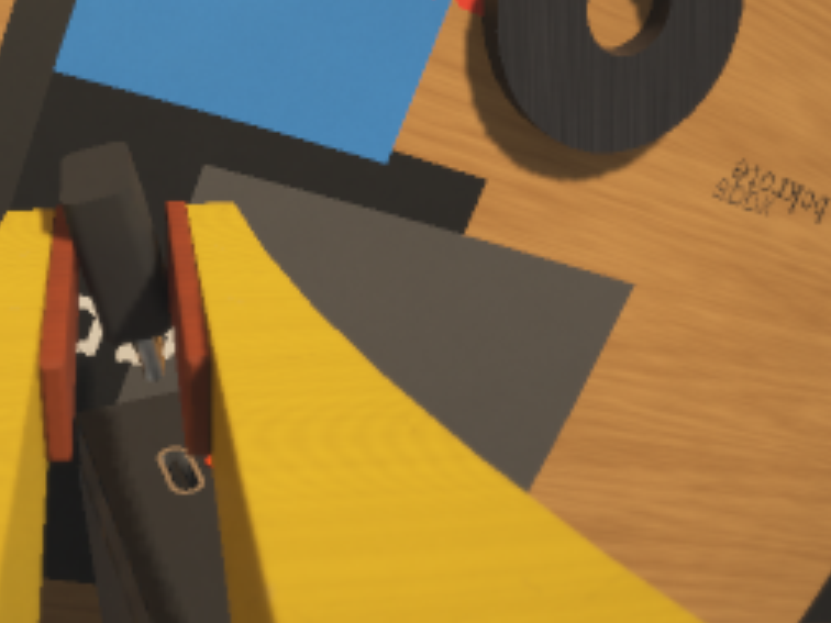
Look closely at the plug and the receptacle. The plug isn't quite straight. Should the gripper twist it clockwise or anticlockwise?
anticlockwise

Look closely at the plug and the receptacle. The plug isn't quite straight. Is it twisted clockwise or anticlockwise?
clockwise

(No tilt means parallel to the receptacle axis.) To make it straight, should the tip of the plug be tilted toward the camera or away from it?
The tip should be tilted 6.1° toward the camera.

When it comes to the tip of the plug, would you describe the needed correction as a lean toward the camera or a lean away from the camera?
Toward

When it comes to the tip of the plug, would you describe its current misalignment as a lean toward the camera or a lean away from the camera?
Away

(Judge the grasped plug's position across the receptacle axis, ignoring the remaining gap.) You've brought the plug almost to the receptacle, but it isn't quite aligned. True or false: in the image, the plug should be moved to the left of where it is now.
False

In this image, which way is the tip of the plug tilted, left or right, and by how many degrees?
Right, 9.4 degrees

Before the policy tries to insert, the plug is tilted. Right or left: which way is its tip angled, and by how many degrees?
Right, 9.4 degrees

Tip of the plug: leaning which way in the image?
Right

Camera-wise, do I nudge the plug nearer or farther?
farther

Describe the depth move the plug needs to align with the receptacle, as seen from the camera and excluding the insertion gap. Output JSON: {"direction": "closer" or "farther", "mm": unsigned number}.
{"direction": "farther", "mm": 4.5}
